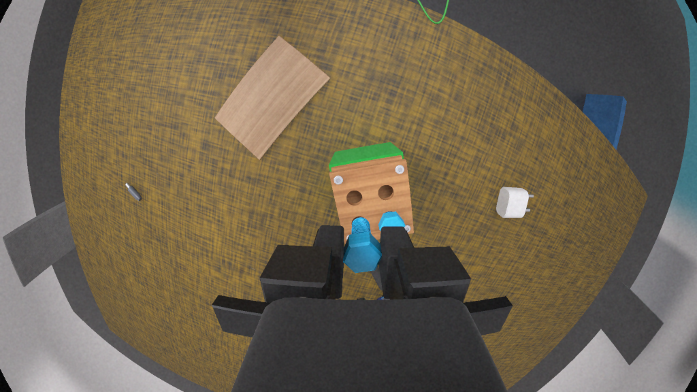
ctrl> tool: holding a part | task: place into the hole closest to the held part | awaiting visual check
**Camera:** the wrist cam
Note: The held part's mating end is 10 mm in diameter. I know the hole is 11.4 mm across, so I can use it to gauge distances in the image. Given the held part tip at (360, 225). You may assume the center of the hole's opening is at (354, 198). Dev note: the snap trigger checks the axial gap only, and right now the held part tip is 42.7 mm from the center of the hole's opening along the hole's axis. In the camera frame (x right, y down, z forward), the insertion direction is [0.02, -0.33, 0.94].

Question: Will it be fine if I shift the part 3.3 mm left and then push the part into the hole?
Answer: Yes. It's already straight, so go ahead.
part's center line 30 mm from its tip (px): (362, 257)
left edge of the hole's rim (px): (346, 198)
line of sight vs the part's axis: 27.8°
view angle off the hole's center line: 20.0°
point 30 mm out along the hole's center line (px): (354, 215)
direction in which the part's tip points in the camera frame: [0.02, -0.36, 0.93]
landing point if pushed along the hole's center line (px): (359, 198)
